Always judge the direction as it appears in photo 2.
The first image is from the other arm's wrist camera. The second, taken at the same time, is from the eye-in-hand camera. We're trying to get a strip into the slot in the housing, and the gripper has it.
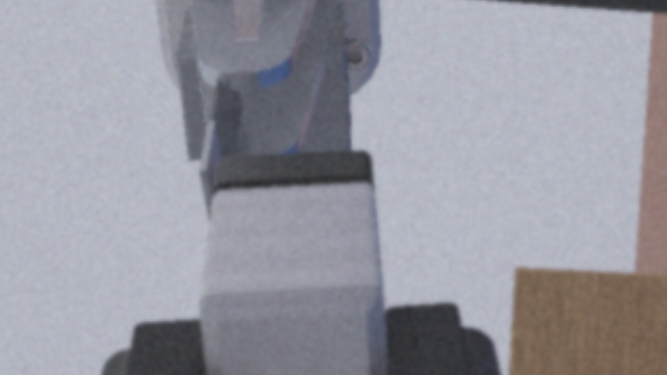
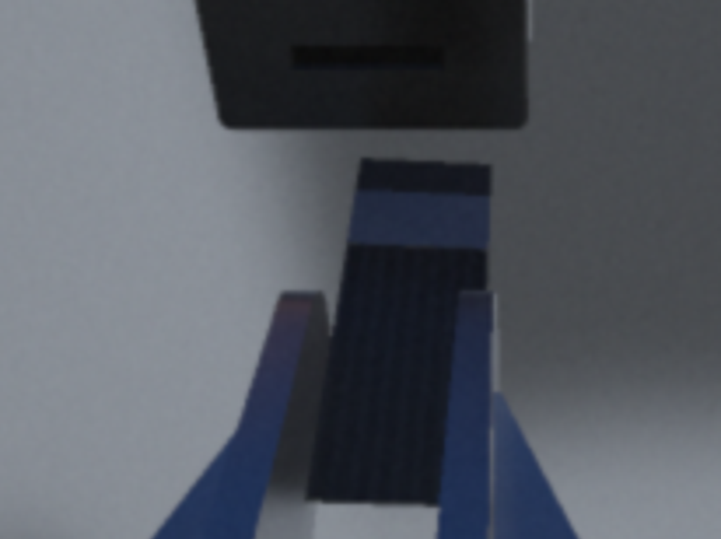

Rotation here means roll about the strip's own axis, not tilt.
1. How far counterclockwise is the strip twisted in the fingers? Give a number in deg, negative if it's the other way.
-4.0
